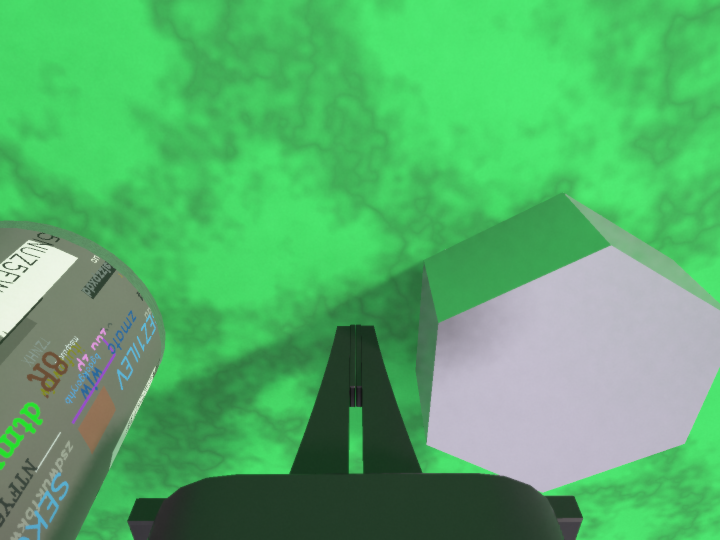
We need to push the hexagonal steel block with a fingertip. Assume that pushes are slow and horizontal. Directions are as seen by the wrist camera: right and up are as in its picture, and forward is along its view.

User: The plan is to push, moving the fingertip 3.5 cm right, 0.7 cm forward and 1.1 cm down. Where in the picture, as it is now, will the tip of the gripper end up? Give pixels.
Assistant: (462, 363)

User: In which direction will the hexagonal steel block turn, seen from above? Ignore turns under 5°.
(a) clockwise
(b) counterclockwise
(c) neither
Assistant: b

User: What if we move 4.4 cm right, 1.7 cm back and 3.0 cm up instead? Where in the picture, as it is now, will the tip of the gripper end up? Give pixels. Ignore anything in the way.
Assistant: (509, 235)
